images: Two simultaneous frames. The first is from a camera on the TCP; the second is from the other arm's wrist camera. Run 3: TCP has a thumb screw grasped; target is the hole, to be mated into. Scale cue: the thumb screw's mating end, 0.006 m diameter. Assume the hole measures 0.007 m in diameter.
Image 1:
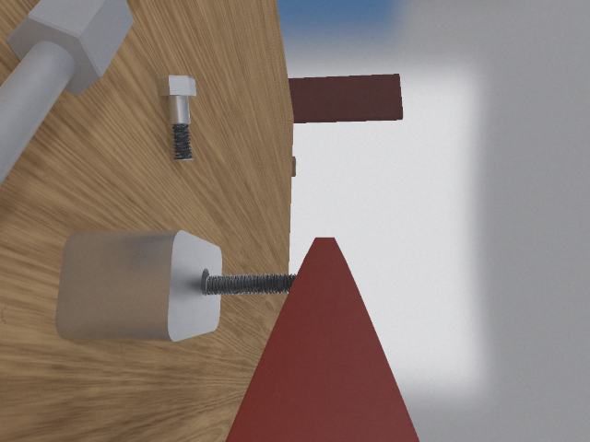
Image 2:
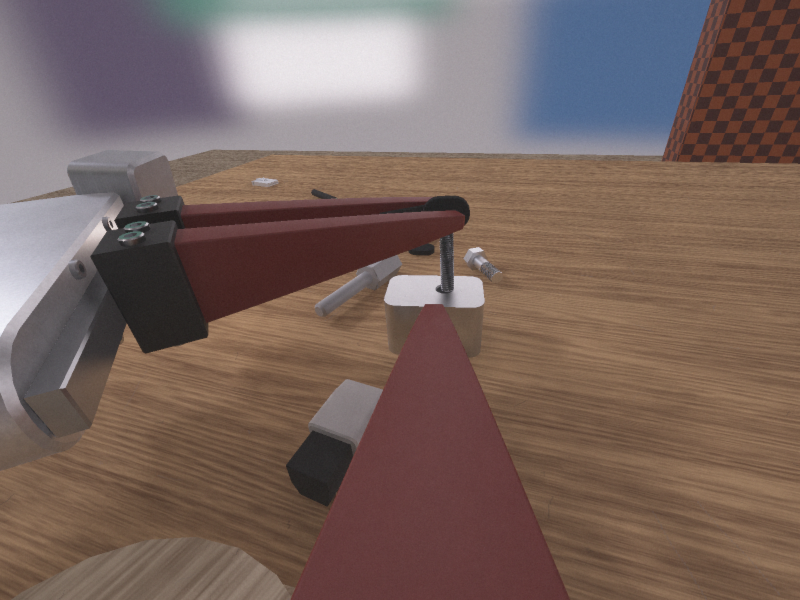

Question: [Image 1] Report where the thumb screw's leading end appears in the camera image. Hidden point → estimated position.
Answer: (208, 285)
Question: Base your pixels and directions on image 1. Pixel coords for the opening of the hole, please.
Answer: (205, 282)
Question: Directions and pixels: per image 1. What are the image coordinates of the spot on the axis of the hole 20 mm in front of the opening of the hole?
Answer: (272, 282)
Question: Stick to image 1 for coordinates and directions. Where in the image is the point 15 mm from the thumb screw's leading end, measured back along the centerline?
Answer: (257, 284)
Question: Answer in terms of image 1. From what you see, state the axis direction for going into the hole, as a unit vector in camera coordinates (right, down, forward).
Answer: [-1.00, 0.01, 0.09]
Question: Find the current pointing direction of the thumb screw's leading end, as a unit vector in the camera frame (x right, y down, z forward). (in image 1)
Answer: [-0.99, 0.04, 0.11]
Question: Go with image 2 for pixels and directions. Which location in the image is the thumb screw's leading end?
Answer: (447, 289)
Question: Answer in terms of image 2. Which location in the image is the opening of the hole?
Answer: (444, 288)
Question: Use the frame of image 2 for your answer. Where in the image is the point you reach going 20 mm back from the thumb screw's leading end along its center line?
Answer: (446, 247)
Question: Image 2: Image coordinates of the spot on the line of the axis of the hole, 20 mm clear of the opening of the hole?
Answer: (444, 248)
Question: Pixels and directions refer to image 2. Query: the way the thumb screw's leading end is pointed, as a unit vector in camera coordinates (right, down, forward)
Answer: [0.07, 0.86, 0.50]
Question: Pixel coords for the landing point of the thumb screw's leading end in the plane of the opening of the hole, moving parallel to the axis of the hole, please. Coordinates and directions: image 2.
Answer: (447, 289)
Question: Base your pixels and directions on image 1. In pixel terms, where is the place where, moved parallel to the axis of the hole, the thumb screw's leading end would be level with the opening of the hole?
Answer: (206, 285)
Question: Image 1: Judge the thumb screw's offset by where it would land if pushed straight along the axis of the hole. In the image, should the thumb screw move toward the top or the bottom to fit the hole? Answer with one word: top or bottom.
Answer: top
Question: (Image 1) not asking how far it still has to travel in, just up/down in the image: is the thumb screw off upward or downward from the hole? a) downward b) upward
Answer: a
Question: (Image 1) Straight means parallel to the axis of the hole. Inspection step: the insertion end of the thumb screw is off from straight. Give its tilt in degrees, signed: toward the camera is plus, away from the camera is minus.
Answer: -2°
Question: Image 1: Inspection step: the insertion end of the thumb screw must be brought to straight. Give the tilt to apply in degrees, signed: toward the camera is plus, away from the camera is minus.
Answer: 2°
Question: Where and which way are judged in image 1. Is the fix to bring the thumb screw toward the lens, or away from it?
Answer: Toward the lens, 1.3 mm.
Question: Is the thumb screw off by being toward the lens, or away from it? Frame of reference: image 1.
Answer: Away from the lens, 1.3 mm.
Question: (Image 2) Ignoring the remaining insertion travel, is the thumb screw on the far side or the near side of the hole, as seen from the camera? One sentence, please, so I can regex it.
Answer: It is on the near side.
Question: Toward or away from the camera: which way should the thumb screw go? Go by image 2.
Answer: Away from the camera
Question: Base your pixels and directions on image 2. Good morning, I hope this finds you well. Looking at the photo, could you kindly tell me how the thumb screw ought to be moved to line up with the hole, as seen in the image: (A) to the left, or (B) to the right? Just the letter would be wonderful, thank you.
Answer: A
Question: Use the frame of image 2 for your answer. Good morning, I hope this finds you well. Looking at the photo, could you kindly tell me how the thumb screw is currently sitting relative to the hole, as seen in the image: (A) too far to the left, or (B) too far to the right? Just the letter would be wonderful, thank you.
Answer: B
